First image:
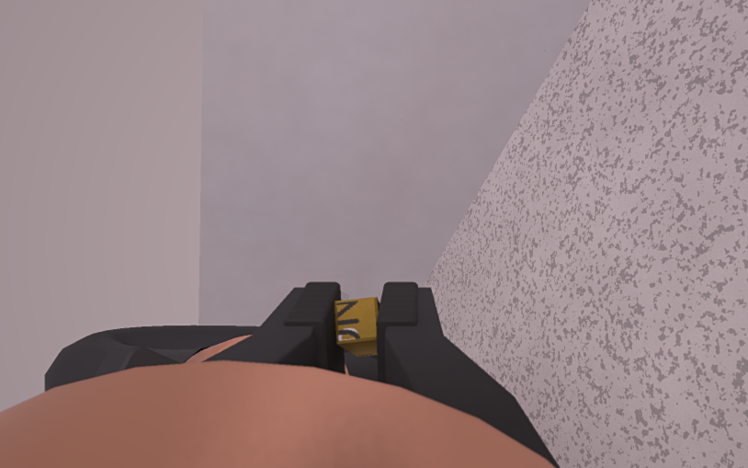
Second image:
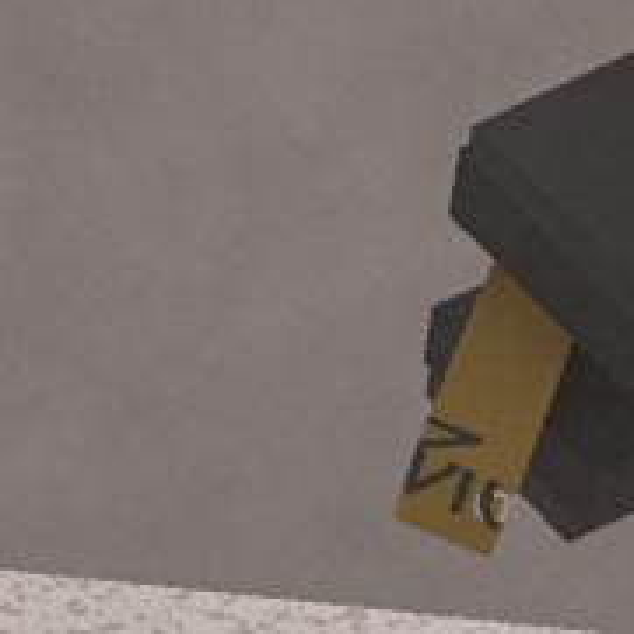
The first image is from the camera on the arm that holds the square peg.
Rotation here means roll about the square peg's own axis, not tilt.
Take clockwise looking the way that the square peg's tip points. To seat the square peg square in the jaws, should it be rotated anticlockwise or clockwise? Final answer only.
Clockwise

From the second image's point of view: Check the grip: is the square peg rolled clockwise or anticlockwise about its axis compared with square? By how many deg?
6.3 degrees clockwise
